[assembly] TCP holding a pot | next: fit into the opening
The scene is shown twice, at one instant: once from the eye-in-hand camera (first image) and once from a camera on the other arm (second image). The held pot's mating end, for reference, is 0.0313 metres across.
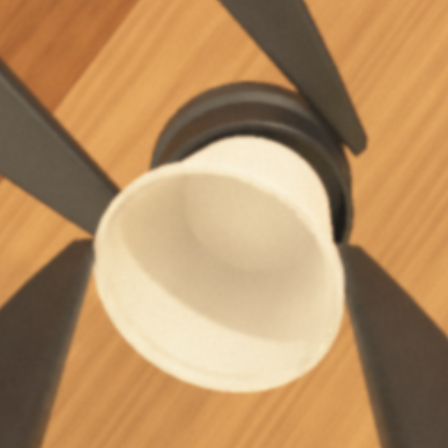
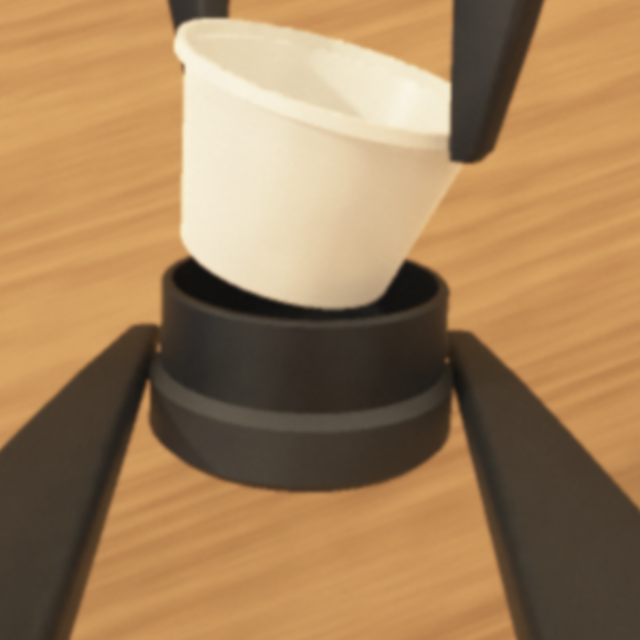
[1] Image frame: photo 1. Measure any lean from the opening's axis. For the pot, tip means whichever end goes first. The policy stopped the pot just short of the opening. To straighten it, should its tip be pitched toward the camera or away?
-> Its tip should be pitched away from the camera.
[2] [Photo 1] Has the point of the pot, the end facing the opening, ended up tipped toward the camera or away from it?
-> Toward the camera
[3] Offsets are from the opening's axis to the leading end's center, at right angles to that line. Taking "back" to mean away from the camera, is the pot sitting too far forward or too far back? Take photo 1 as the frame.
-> too far forward
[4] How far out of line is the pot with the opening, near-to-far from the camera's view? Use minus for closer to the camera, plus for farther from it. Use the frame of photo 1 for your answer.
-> -4.7 mm
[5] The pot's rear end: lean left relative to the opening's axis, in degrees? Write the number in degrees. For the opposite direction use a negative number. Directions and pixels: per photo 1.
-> 15.6
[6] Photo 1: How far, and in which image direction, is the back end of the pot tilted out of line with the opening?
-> 15.6° to the left
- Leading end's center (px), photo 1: (253, 207)
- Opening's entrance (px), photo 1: (251, 218)
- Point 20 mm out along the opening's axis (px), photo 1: (254, 266)
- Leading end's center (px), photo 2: (285, 254)
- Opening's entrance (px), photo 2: (306, 277)
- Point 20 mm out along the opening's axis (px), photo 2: (311, 147)
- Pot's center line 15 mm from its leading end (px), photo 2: (312, 161)
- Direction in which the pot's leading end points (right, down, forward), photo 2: [-0.28, 0.92, 0.29]
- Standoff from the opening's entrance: 4.4 mm
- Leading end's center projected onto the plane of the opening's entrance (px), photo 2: (283, 282)
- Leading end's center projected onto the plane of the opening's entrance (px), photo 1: (252, 198)
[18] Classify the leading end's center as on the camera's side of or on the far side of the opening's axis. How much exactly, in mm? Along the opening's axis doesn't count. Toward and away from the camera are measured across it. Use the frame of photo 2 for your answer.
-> 3.3 mm to the camera's side
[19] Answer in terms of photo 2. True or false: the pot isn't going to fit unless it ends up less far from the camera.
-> False
